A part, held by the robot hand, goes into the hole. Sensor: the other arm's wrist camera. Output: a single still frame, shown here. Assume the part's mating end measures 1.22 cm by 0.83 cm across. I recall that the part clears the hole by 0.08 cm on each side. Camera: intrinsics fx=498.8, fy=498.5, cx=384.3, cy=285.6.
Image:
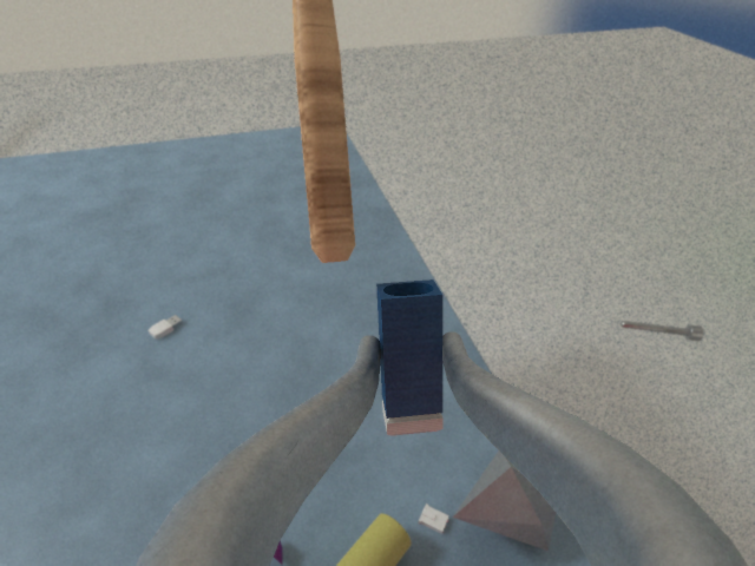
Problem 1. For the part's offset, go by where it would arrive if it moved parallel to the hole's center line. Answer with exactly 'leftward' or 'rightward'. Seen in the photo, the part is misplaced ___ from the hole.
leftward
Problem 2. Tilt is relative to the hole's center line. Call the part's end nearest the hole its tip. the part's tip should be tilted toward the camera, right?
no
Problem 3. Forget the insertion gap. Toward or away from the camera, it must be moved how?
Toward the camera
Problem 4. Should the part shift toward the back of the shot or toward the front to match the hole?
Toward the front
